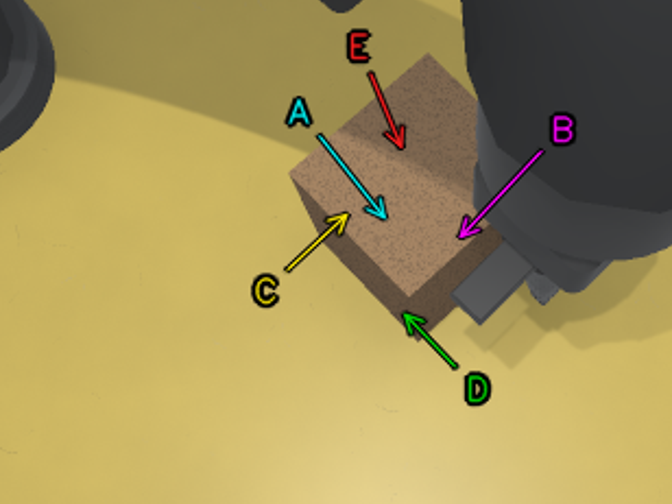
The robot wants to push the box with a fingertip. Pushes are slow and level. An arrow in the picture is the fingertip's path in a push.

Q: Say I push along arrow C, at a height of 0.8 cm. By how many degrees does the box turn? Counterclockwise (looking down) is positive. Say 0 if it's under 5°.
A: -28
